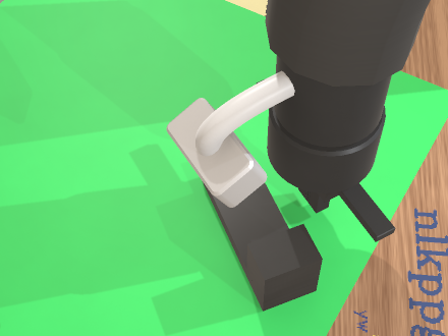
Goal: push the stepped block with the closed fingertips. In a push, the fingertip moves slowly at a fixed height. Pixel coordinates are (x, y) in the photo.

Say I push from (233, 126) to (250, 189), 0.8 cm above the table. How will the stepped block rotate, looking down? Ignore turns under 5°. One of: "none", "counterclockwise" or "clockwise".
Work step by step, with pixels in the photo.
In the photo, it goes mostly down.
The center of mass is at (266, 242). Projected to the push's height, it's at (266, 247).
The push's line passes through the center of mass.
Pushing down, through the center of mass, slides it with almost no turn.
Answer: none
